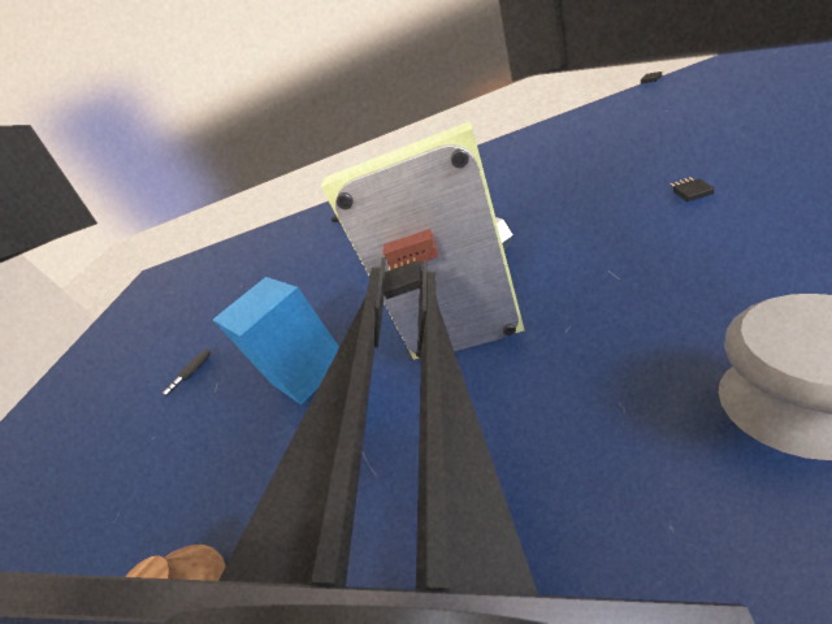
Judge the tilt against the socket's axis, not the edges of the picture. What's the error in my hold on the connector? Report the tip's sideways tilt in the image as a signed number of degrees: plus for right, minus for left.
-2°

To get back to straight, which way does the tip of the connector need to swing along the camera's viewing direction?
Toward the camera

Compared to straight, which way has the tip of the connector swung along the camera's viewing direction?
Away from the camera

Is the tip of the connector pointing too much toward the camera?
No

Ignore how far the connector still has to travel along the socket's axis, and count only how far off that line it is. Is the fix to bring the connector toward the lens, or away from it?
Toward the lens, 2.4 mm.

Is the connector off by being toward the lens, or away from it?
Away from the lens, 2.4 mm.

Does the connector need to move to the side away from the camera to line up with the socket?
No

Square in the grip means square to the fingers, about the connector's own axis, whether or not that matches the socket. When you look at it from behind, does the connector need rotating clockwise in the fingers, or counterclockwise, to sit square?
clockwise

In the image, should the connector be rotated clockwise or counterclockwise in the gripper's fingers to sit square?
clockwise

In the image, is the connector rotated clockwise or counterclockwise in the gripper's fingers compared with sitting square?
counterclockwise

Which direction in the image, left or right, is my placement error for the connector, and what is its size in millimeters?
Left, 3.5 mm
